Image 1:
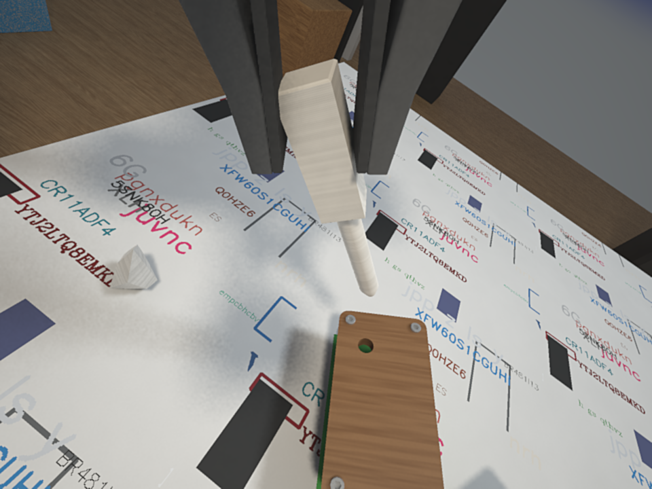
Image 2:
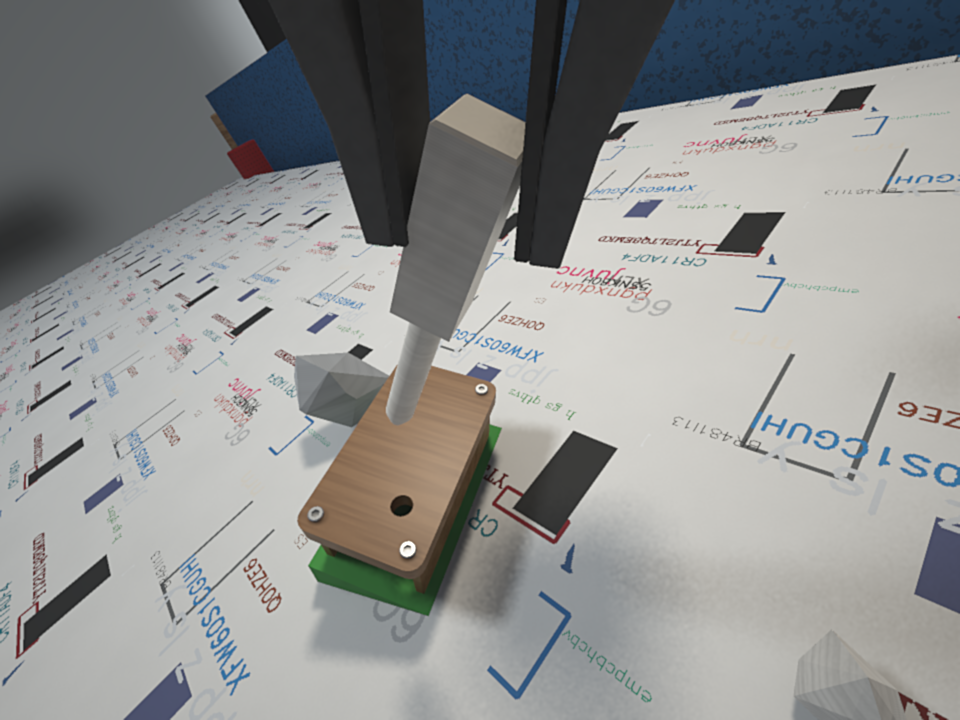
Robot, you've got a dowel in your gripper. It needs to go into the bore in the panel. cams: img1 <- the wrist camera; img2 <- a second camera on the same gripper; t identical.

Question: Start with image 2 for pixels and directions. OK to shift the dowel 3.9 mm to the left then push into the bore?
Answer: No. Tilt the dowel's rear end 14° to the left and 10° further from the camera, pivoting on its leading end. Then make that move, and guide it straight in.
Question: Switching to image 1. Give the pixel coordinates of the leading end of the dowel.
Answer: (370, 292)
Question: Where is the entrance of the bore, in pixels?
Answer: (365, 345)
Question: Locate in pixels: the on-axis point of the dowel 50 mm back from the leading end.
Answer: (334, 171)
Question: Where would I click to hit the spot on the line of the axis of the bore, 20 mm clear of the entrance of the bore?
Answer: (371, 324)
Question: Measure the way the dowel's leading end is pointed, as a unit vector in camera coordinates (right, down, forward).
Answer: [0.29, 0.66, 0.69]
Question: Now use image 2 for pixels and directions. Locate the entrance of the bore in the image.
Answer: (401, 505)
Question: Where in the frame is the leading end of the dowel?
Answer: (397, 419)
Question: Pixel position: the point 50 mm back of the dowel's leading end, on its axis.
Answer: (447, 260)
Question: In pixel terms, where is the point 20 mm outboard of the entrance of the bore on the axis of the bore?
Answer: (393, 473)
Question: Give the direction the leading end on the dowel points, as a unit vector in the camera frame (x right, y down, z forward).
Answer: [-0.28, 0.58, 0.76]
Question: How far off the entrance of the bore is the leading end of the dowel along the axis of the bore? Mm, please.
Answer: 45.2 mm
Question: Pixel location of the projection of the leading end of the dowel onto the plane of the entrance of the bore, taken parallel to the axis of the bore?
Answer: (414, 503)
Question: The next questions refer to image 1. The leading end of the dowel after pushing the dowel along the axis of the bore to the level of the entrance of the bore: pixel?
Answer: (358, 348)
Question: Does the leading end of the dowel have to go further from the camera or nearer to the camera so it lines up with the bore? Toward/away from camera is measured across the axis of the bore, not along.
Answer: Further
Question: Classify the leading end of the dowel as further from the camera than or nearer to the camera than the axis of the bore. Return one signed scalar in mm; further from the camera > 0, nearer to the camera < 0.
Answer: -2.6
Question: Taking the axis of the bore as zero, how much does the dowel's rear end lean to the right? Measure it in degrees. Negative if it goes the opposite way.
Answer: -17
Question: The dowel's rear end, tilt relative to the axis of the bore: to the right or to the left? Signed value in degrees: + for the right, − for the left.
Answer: -17
